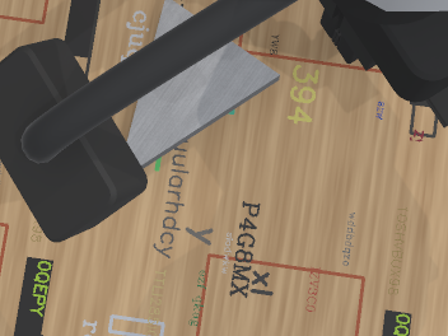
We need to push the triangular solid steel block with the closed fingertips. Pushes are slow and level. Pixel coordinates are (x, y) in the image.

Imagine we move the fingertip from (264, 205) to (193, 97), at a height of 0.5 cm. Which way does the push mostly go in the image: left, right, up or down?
up

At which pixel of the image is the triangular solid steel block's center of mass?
(187, 85)

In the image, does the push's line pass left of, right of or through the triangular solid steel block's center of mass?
Through it

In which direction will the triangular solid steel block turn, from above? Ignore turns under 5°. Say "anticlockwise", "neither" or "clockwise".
neither
